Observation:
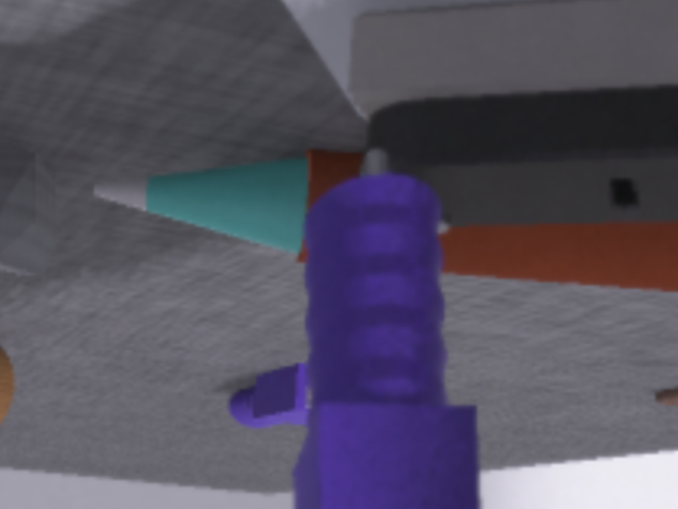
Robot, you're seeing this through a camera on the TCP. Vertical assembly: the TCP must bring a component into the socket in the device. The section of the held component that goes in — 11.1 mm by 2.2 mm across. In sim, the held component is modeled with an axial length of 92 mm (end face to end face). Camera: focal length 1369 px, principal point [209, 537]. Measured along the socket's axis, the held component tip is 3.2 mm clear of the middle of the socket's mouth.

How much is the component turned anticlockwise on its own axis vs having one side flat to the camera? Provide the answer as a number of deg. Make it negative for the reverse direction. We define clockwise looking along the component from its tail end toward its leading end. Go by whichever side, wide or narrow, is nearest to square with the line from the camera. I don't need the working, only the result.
-10
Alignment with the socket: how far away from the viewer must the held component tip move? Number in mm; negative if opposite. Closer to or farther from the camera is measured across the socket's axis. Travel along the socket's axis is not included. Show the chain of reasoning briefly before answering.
Leading end at [369, 175], socket at [623, 194]
Gap along the axis ≈ 3.2 mm
Pushed straight in, it lands at [371, 146]
Its miss has a component of 45.9 px toward the viewer
Scale that way ≈ 2.85 px/mm
Offset = 45.9 / 2.85 = 16.1 mm
Answer: 16.1
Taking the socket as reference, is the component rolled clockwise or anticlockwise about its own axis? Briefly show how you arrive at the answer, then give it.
Across its leading end, its midline runs from [359, 175] to [379, 176]
Matched to the socket, that would run from [359, 177] to [379, 174]
So it's rolled about 22° clockwise
Answer: clockwise
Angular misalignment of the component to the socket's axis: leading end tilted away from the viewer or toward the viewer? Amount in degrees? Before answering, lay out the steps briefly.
If it were straight, the component would be seen about 73° from end-on
It's seen about 61° from end-on
Its tail end leans 73 - 61 = 12° toward the viewer, so its leading end points away from the viewer
Answer: 12° away
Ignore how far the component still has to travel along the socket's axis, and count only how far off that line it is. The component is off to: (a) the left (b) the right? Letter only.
a
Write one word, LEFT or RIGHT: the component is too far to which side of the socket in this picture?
LEFT
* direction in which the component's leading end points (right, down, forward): [0.00, -0.97, 0.25]
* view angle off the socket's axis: 73°
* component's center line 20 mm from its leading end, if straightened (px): [356, 363]
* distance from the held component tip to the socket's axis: 31.7 mm
